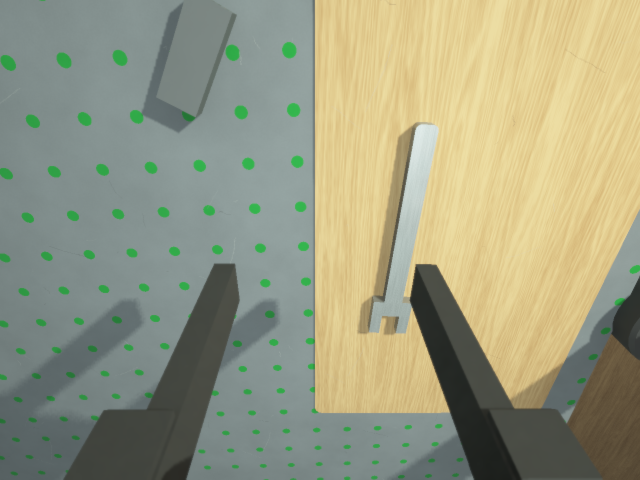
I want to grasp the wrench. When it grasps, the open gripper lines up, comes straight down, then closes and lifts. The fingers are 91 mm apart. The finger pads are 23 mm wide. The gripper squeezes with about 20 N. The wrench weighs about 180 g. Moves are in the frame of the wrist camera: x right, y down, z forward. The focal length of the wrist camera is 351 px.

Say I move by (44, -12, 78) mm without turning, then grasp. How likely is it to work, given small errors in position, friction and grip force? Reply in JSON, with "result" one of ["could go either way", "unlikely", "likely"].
{"result": "could go either way"}

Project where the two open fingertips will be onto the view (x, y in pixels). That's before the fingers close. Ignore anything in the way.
(321, 252) and (443, 252)

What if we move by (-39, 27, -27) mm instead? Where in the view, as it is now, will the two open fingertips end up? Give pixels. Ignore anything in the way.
(135, 350) and (340, 350)

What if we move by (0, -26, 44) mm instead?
(253, 233) and (394, 234)
